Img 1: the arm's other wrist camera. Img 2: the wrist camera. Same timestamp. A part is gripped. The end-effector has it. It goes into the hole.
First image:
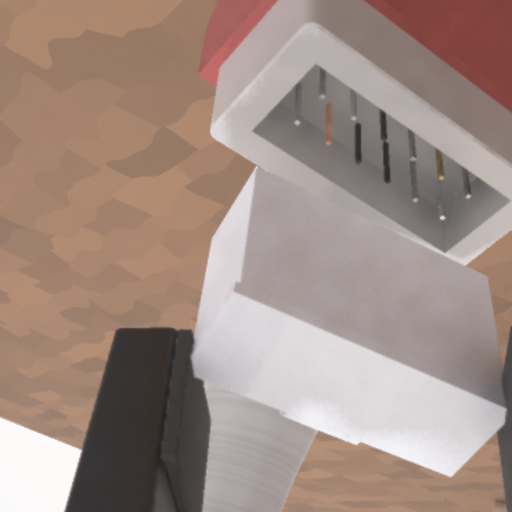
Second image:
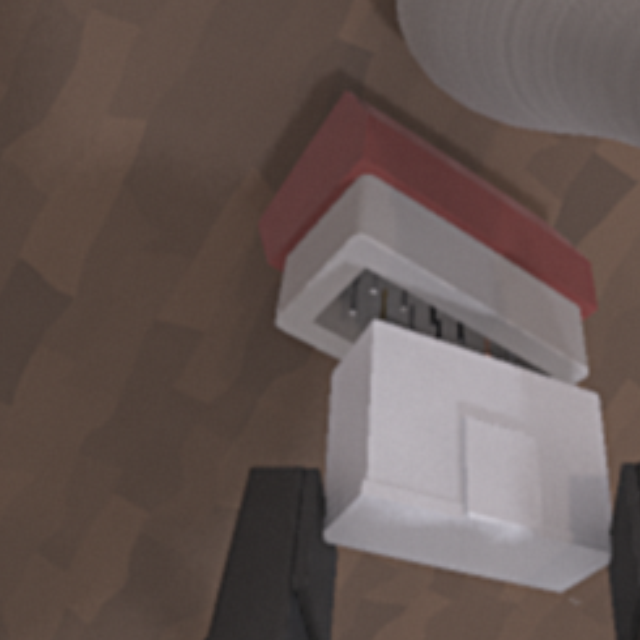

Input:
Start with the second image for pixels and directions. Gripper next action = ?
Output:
Tilt the part's rear end 6.5° closer to the camera, pivoting on its leading end. Twist it 9.8° clockwise, as seen from its rear end. Shift the part 5 mm left and 6 mm farther from the camera. Then push it straight in.
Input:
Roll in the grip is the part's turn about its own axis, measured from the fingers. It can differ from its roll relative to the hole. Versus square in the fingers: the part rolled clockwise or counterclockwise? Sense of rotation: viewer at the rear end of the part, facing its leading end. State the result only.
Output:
Clockwise
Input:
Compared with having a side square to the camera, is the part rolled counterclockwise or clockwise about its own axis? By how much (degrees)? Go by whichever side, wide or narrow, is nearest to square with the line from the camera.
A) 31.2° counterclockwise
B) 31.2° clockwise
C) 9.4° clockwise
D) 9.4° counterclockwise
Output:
B
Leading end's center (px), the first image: (352, 256)
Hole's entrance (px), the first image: (386, 167)
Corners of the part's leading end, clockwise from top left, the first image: (256, 164), (487, 275), (434, 336), (212, 237)
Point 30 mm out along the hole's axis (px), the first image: (393, 311)
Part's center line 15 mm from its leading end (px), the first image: (351, 323)
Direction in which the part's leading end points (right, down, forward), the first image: [0.00, -0.64, 0.77]
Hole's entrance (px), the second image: (435, 349)
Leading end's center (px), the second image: (468, 382)
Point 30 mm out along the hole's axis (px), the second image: (433, 496)
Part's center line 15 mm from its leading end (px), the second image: (470, 466)
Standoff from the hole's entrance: 13 mm
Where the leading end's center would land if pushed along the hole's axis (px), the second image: (467, 322)
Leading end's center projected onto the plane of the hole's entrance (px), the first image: (351, 198)
